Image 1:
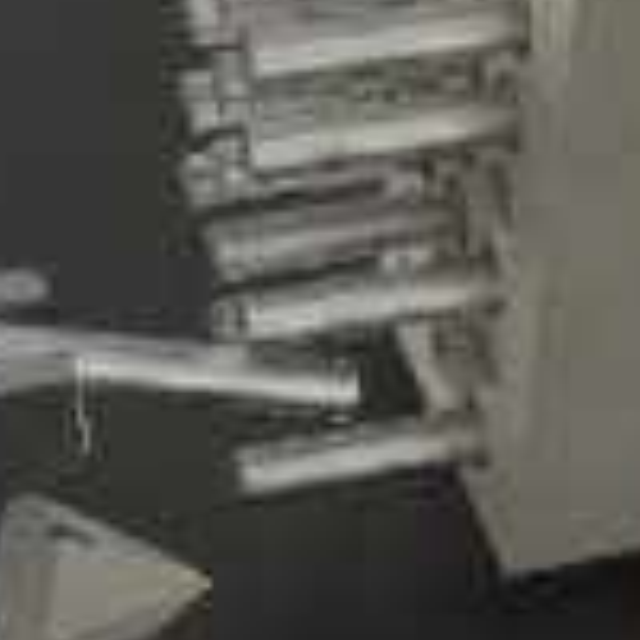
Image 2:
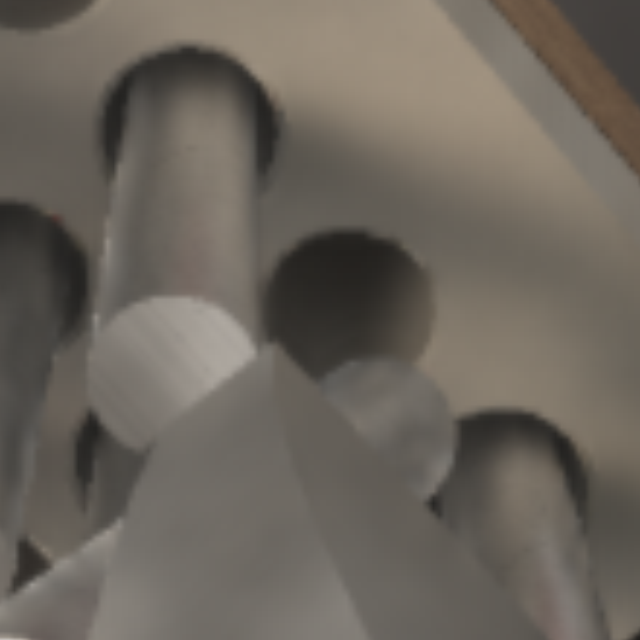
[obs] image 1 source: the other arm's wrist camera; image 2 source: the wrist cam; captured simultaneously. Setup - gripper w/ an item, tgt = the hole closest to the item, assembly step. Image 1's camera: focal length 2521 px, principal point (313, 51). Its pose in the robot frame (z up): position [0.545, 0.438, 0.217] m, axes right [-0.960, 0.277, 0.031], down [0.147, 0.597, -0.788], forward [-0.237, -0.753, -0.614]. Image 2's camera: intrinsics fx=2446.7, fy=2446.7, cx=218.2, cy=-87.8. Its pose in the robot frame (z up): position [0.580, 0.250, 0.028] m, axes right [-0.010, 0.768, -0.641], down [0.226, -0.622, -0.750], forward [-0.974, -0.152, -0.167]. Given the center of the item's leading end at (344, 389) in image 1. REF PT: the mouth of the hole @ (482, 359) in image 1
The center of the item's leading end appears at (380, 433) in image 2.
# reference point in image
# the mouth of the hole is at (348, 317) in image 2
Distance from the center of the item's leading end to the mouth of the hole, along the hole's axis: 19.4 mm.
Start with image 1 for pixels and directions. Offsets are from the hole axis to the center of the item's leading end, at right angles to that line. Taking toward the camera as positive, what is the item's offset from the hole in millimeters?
2.0 mm
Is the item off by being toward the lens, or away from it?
Toward the lens, 2.0 mm.
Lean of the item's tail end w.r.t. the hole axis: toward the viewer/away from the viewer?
Toward
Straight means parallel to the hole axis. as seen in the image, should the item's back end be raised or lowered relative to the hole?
it should be lowered.
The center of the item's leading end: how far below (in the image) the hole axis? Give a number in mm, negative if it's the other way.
+0.6
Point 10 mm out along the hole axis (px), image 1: (409, 372)
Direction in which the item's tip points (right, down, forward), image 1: [0.89, 0.15, 0.42]
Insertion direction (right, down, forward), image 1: [0.96, -0.15, 0.24]
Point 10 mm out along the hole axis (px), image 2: (357, 391)
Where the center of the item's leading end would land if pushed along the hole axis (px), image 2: (361, 283)
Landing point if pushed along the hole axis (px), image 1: (487, 362)
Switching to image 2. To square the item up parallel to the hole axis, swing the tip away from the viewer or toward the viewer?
Toward
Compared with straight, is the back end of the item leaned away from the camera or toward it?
Toward the camera
